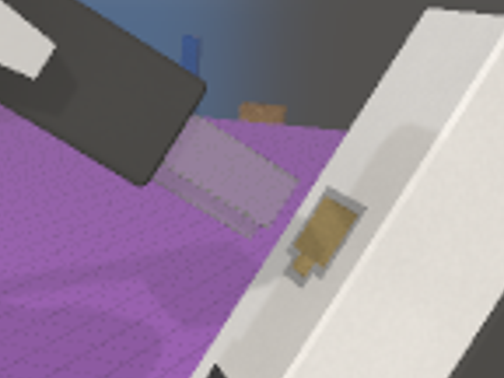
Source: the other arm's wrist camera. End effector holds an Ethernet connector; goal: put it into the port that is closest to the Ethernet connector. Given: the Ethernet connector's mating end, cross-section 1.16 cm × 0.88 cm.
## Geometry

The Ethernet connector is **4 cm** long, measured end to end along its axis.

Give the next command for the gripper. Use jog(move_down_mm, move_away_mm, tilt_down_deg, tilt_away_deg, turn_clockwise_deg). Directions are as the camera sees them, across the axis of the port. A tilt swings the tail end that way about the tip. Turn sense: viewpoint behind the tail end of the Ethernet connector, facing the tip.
jog(0.0, -0.1, 0, 0, 0)
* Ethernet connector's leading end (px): [271, 196]
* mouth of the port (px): [324, 230]
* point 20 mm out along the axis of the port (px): [185, 142]
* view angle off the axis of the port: 68.7°
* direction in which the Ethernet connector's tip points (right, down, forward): [0.81, 0.48, 0.33]
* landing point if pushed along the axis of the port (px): [324, 230]
